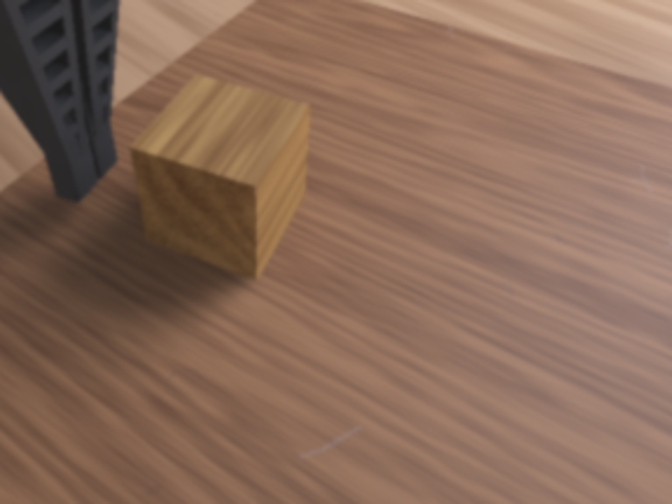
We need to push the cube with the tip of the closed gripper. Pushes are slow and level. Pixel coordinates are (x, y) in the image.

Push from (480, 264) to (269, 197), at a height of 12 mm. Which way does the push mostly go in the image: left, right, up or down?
left

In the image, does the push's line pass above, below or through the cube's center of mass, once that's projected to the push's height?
Through it

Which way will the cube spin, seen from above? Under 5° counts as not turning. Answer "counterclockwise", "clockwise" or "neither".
neither
